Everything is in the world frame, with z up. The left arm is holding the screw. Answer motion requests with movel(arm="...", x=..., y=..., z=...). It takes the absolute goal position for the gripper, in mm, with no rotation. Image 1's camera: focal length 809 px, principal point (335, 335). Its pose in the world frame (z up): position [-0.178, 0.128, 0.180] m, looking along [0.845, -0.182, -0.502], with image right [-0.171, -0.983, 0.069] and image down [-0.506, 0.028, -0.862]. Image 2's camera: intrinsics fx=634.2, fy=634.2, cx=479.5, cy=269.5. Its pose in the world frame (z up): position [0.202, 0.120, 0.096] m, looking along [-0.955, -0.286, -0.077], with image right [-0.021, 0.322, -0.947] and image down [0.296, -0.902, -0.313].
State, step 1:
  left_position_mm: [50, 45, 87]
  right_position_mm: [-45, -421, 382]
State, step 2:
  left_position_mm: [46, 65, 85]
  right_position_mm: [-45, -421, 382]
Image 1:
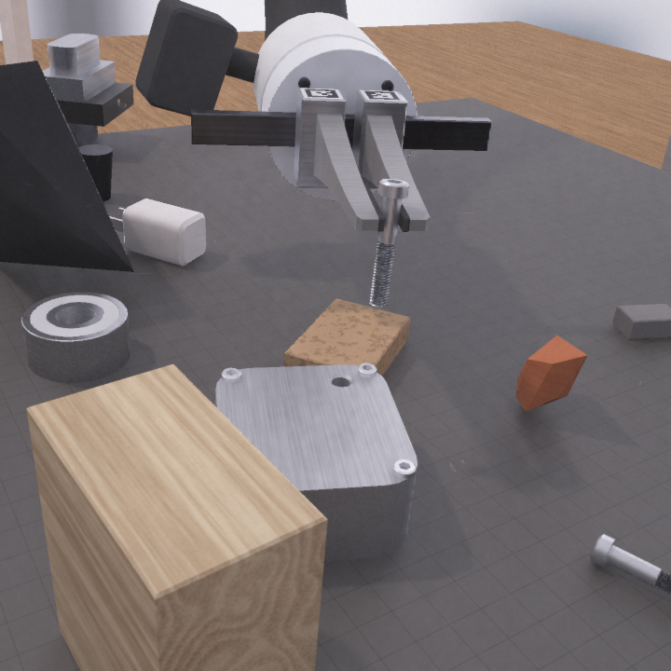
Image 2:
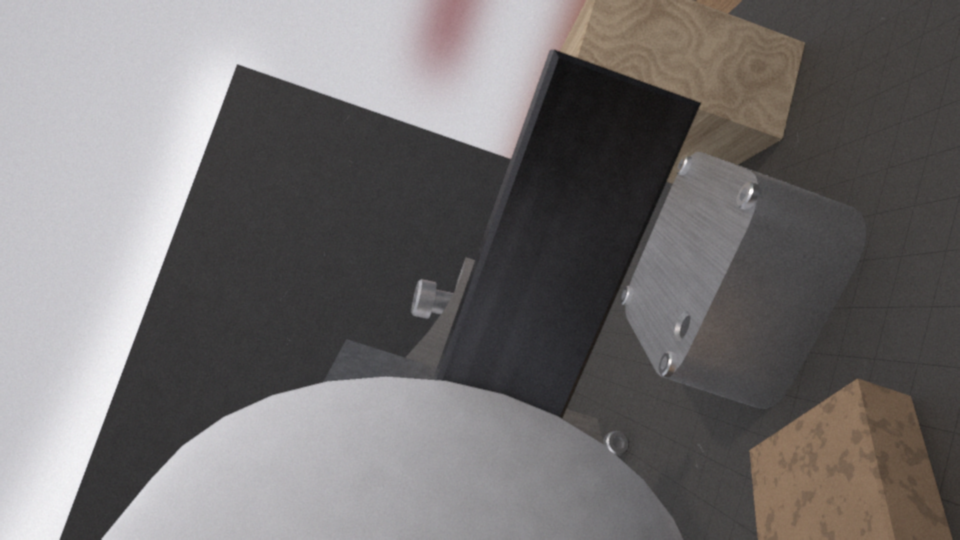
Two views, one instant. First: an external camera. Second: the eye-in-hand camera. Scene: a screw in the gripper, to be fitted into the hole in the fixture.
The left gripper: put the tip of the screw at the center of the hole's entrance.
movel(arm="left", x=45, y=75, z=57)
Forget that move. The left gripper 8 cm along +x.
movel(arm="left", x=126, y=65, z=85)
